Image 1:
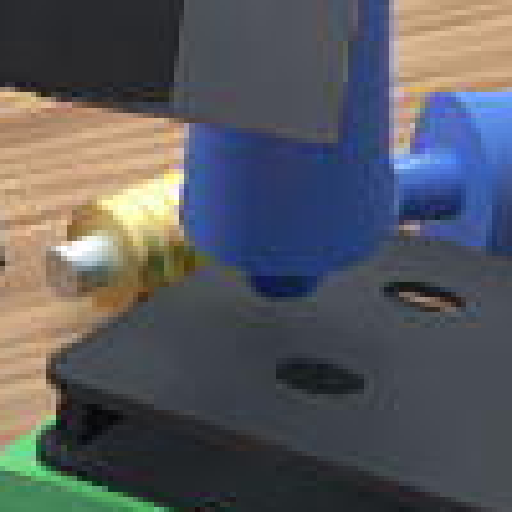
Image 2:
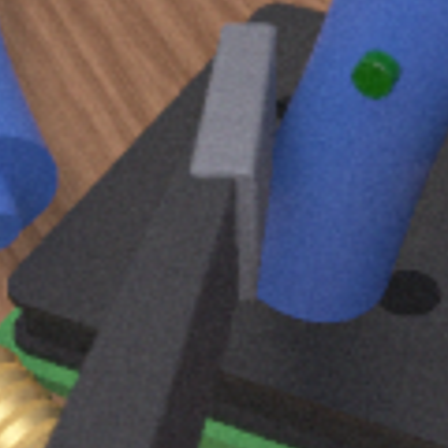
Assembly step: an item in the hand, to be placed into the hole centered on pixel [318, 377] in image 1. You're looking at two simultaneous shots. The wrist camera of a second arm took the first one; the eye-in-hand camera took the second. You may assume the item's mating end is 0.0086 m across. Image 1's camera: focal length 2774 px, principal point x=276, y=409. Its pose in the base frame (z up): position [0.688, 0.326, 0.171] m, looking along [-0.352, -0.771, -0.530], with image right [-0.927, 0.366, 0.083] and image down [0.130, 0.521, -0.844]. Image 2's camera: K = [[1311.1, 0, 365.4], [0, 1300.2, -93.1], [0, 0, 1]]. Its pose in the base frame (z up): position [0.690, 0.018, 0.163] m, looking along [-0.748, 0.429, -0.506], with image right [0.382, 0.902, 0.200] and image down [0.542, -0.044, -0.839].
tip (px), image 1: x=283, y=277
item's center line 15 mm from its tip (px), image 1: x=288, y=163
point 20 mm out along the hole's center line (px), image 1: x=350, y=196
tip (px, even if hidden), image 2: x=290, y=290
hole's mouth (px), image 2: x=408, y=292
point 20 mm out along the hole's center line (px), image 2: x=414, y=184
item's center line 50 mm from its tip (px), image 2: x=409, y=28
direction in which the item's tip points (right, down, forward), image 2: [-0.31, 0.79, 0.53]
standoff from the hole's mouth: 4 mm
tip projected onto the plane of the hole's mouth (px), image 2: x=290, y=313
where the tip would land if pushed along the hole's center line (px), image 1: x=276, y=315
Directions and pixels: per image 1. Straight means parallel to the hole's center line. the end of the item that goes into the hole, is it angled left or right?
right
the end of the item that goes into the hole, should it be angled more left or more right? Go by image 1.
left
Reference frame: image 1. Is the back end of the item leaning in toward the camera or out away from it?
toward
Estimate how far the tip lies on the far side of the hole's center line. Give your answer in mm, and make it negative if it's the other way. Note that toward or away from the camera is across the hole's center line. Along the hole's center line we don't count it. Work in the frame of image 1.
+16
